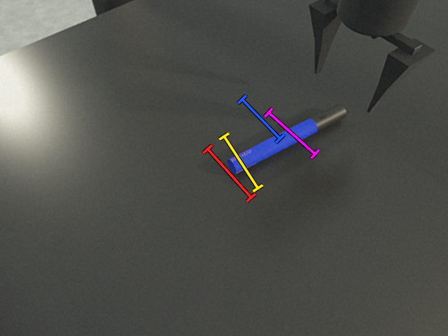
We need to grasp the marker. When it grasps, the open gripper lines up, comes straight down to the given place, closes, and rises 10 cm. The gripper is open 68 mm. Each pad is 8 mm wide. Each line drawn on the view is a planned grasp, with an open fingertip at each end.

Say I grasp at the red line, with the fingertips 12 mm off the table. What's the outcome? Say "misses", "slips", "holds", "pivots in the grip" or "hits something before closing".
misses
